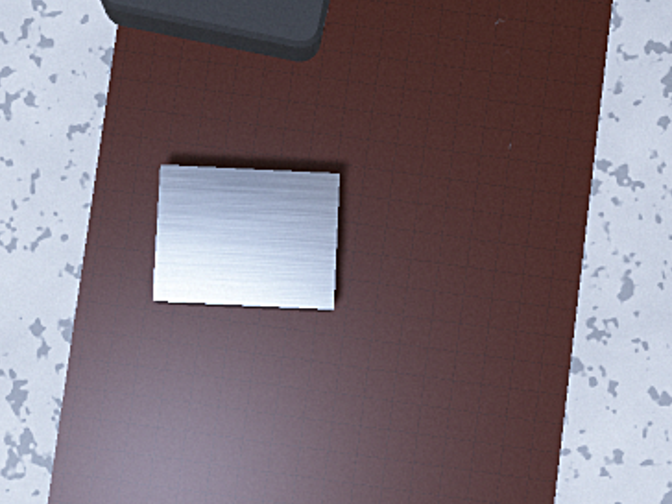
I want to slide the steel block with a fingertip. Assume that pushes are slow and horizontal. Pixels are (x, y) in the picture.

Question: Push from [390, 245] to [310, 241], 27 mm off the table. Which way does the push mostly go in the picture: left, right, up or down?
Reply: left

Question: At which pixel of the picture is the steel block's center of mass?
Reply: [246, 240]

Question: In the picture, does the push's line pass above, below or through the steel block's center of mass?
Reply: Through it

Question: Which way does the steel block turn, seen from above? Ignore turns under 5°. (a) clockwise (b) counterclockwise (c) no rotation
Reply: c
